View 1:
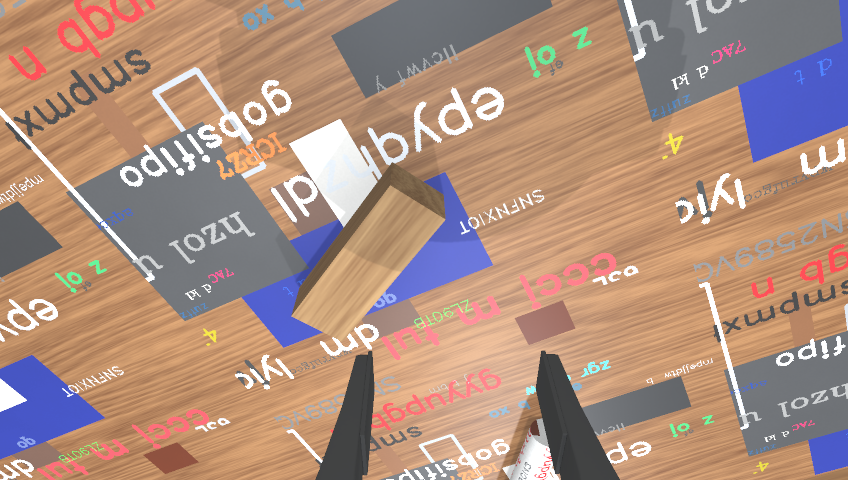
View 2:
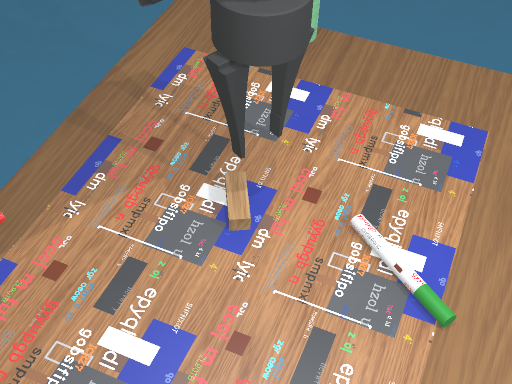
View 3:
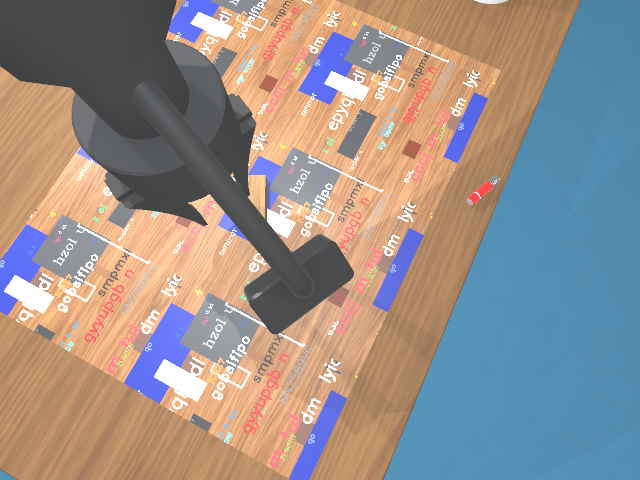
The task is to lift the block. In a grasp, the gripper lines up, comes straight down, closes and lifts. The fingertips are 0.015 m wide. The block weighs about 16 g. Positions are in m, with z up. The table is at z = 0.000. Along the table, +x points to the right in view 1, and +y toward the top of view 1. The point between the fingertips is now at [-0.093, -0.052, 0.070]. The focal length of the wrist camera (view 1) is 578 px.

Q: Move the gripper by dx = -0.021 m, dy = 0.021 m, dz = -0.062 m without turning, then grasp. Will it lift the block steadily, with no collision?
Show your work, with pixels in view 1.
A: Open fingertips: [322, 196] and [453, 196]
Their height above the table: 0.008 m
Way in: clear.
The fingers overlap it by 0.009 m from their tips.
Width at the pads: 0.028 m
Once gripped, the pads press on it about 10° from head-on.
Weight: about 16 g
Center of mass: [366, 256], 0.028 m horizontally from the middle of where it's gripped
The pads can hold that.
Answer: Yes.
